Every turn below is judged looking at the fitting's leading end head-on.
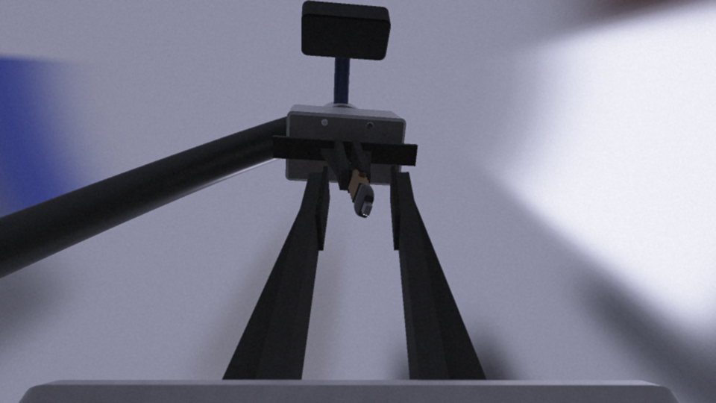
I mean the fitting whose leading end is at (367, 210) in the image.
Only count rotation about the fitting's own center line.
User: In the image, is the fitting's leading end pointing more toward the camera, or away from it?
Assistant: toward

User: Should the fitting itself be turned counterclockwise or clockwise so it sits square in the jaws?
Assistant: counterclockwise

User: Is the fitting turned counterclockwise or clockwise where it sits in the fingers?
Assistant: clockwise
